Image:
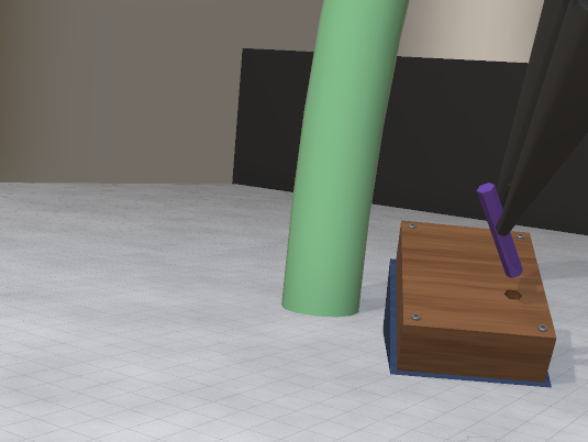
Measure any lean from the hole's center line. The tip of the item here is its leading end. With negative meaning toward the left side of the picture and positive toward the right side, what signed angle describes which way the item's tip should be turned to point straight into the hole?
-26°
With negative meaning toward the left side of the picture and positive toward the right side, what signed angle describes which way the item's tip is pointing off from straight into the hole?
+26°
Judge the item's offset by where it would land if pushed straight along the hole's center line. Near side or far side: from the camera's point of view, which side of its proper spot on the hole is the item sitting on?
Near side
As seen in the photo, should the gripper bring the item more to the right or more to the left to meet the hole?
It should bring it more to the right.
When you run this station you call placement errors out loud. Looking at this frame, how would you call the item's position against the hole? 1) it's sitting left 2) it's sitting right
1
